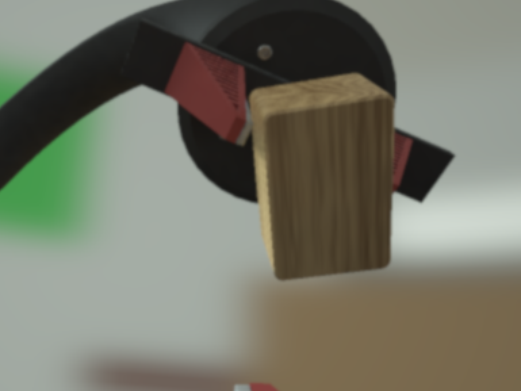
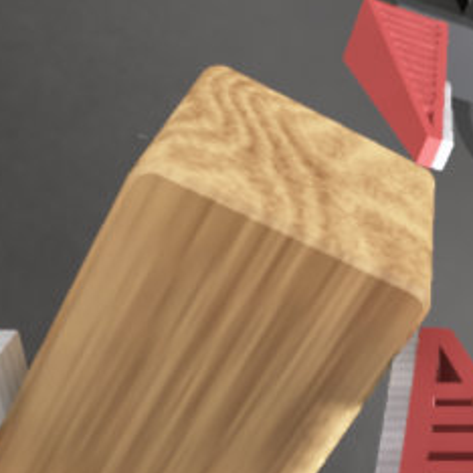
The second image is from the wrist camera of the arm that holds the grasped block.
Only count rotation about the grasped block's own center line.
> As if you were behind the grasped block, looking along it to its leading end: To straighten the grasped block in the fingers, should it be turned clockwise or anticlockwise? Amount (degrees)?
Anticlockwise, 31 degrees
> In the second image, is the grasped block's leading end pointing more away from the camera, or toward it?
Away
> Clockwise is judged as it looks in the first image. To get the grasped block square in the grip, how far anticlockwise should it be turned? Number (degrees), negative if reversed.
-31
